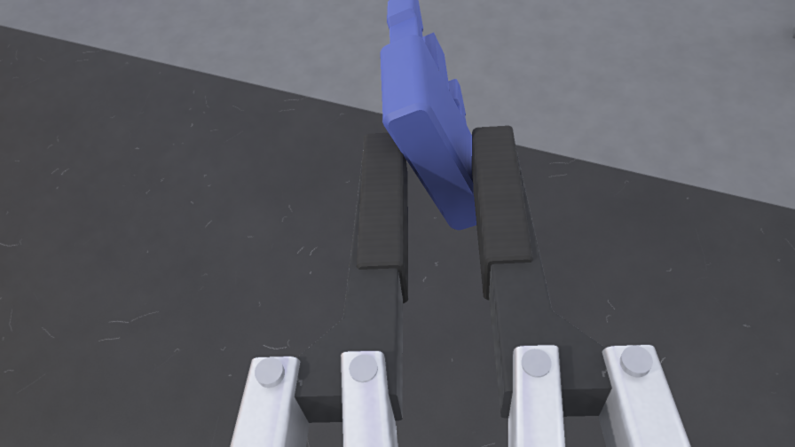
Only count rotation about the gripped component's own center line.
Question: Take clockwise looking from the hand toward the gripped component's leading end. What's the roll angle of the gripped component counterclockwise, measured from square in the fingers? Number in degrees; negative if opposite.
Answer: 20
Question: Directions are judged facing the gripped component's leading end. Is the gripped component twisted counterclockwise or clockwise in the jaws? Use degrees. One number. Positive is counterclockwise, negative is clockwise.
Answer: -20
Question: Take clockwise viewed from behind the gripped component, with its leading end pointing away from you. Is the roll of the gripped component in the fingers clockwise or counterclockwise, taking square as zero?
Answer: counterclockwise
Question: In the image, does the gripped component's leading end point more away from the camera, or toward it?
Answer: away
